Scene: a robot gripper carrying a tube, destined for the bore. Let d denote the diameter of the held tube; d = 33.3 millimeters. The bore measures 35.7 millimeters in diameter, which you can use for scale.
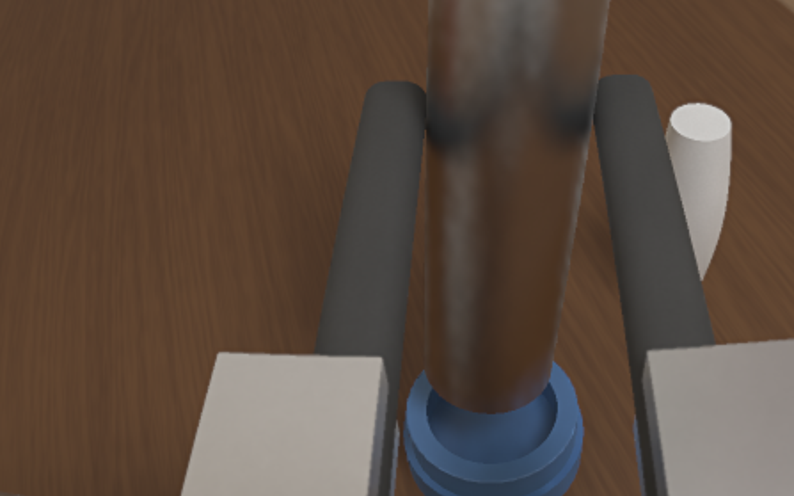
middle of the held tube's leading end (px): (487, 362)
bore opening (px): (491, 407)
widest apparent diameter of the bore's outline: 131 px
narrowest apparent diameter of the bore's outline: 108 px
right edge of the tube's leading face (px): (551, 361)
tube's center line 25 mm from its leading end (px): (493, 296)
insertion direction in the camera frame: [0.04, 0.81, 0.59]
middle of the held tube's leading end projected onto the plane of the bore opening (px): (490, 396)

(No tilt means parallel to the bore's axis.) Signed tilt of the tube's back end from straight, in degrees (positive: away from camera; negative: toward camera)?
+3.3°

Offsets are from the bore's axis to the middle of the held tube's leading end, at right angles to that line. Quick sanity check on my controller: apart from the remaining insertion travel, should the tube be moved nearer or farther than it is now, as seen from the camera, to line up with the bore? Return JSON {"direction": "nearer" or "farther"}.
{"direction": "nearer"}

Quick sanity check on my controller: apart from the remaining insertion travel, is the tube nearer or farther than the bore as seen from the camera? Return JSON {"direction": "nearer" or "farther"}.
{"direction": "farther"}

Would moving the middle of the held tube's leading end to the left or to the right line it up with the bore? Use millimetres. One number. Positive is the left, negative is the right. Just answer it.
-0.3

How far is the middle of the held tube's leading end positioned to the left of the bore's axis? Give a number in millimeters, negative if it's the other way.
0.3

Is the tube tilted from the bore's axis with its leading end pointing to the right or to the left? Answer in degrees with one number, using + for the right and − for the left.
-5.5

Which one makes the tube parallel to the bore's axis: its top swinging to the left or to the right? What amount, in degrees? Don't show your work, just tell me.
left, 5.5°
